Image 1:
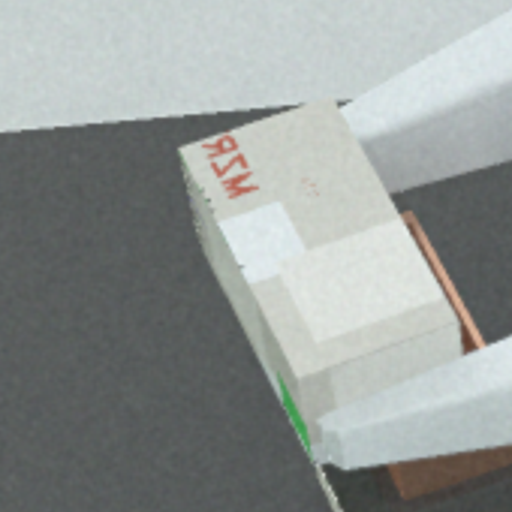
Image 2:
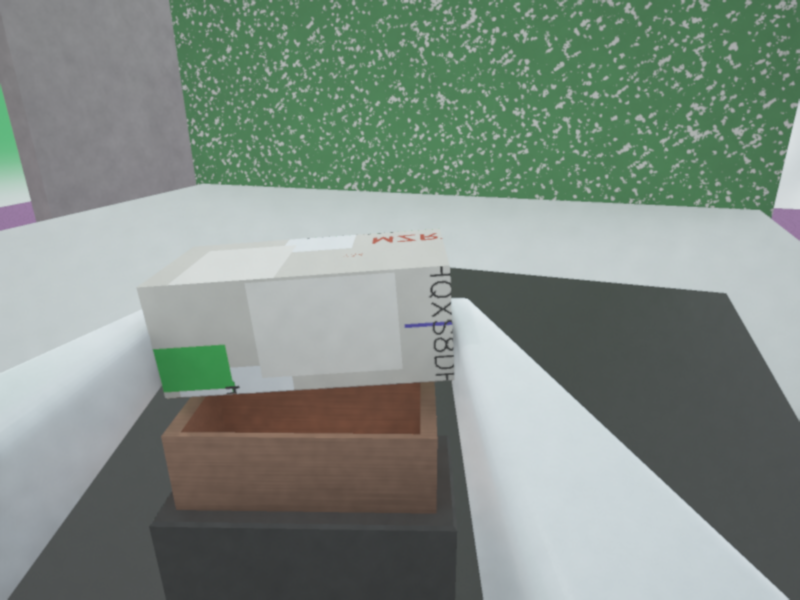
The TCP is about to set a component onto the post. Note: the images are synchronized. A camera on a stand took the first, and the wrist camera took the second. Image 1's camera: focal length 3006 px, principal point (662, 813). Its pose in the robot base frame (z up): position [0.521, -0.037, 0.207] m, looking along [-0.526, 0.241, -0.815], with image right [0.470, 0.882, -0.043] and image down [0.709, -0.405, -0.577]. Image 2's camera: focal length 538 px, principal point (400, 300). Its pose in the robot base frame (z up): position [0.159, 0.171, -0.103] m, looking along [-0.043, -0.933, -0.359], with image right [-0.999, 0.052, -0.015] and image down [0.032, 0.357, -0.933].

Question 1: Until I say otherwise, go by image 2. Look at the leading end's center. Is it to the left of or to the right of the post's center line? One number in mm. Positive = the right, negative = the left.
+3
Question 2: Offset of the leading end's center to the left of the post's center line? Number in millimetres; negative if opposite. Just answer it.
-3
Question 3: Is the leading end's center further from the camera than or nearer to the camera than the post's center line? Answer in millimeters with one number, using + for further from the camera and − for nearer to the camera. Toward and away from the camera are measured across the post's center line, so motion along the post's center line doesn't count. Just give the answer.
+12
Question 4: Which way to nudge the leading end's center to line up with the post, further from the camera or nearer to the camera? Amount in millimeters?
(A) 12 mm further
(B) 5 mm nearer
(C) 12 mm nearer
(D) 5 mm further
C
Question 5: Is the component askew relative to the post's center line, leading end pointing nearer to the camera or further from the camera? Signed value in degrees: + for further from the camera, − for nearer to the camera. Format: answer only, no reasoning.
-1
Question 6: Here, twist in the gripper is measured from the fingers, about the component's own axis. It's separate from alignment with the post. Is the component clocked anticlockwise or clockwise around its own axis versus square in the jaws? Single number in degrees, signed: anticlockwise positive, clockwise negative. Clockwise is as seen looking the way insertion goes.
0
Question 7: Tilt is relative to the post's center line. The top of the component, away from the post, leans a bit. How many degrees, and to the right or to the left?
3° to the left
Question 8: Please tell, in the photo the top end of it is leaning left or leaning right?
left
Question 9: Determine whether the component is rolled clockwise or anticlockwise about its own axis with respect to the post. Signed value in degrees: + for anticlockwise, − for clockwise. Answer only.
+2
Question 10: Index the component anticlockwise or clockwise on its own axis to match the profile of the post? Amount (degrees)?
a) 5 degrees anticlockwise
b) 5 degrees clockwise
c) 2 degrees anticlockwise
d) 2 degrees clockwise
d
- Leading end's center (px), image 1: (331, 325)
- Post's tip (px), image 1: (402, 319)
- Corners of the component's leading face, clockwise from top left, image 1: (198, 242), (347, 190), (469, 411), (314, 468)
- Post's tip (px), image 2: (309, 404)
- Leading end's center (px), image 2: (319, 357)
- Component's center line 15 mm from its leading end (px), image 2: (310, 290)
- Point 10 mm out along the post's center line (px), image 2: (305, 358)
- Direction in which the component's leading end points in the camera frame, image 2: [0.08, 0.93, 0.35]
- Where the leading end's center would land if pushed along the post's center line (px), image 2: (320, 373)
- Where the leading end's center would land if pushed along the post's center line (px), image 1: (334, 341)
